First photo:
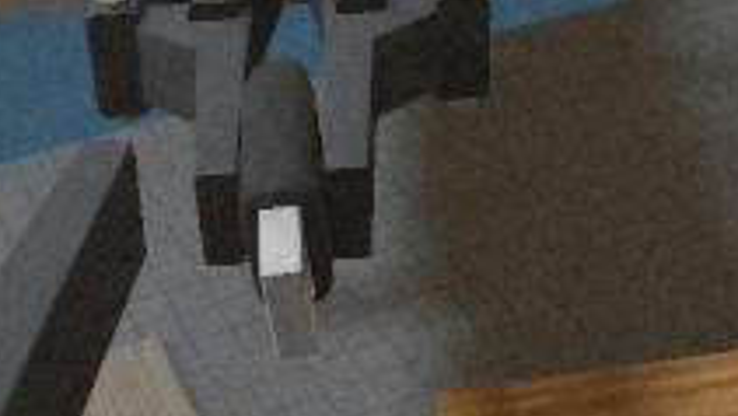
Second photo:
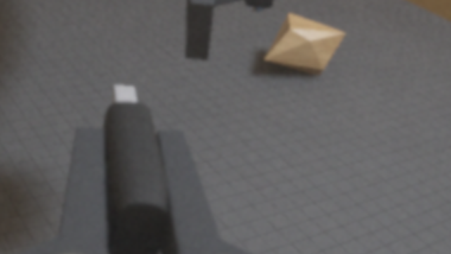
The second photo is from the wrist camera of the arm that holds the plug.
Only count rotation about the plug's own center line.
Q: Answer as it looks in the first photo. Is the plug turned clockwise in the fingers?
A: No
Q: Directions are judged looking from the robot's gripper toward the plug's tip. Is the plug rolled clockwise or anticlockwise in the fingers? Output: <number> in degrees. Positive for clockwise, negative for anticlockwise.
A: +4
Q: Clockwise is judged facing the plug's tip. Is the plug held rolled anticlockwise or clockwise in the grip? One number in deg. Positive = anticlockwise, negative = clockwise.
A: +4
